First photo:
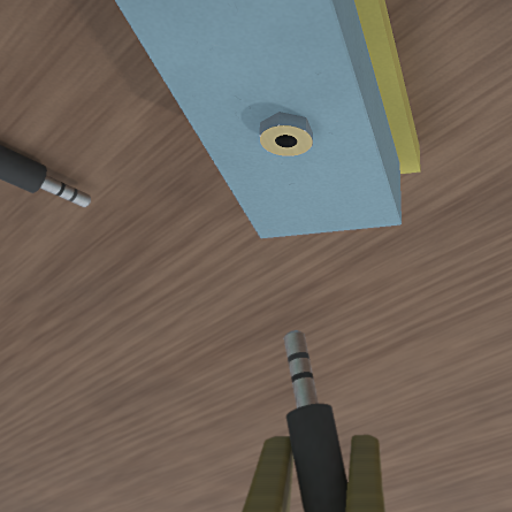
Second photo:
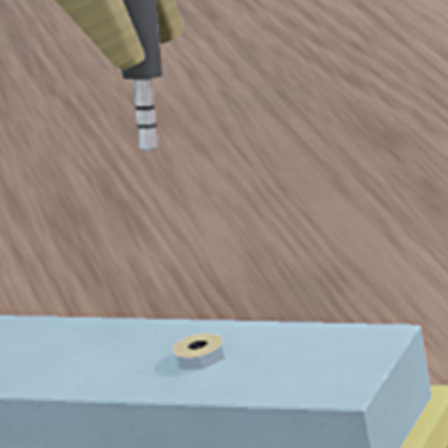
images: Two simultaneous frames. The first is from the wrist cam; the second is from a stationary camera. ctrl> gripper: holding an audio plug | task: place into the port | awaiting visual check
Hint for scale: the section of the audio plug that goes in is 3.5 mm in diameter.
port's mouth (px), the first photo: (286, 141)
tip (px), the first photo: (293, 333)
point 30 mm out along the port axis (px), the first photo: (281, 284)
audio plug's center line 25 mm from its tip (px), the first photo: (322, 478)
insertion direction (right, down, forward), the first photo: [-0.03, -0.90, 0.43]
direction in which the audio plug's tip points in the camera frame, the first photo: [-0.23, -0.88, 0.41]
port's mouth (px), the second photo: (197, 345)
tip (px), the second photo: (149, 149)
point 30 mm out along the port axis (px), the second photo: (166, 207)
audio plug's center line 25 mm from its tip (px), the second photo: (137, 18)
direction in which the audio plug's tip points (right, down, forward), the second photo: [0.01, 0.96, 0.28]
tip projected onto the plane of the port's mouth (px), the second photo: (192, 336)
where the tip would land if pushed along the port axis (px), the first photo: (299, 130)
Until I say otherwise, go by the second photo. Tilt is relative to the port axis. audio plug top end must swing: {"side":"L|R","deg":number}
{"side":"L","deg":7}
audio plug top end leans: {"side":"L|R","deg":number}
{"side":"R","deg":7}
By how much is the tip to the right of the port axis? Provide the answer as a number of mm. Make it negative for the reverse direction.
-1
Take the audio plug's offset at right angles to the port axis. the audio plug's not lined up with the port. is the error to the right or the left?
to the left
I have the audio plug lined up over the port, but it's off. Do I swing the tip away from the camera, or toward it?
Away from the camera.
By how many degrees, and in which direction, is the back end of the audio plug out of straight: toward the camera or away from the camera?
9°, away from the camera
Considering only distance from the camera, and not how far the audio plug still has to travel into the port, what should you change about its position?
Move it closer to the camera
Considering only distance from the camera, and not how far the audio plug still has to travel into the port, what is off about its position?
It is too far from the camera
